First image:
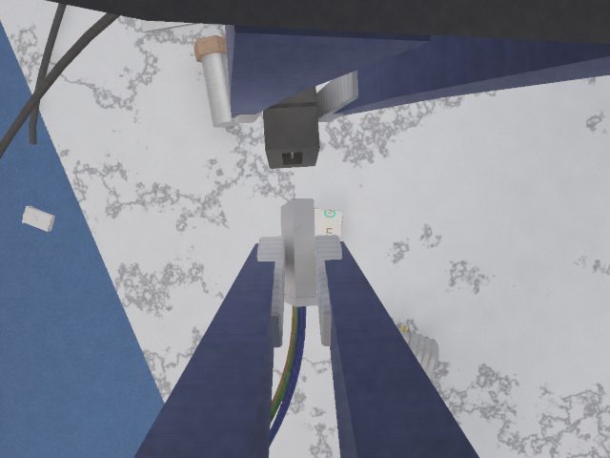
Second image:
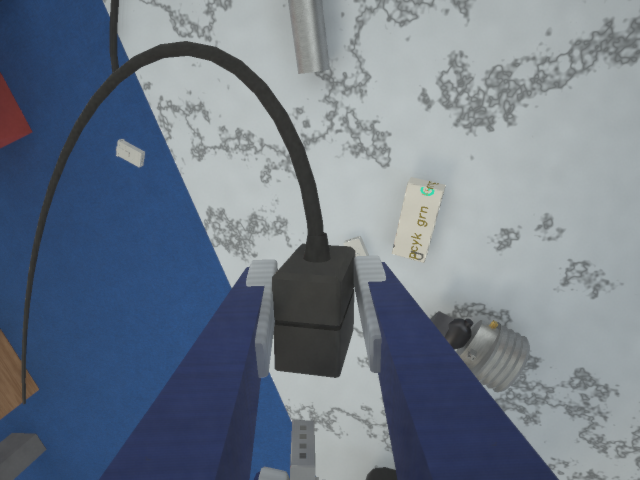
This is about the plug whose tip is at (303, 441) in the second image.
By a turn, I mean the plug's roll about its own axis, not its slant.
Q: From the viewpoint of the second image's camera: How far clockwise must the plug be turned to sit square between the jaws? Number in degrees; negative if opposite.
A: 15
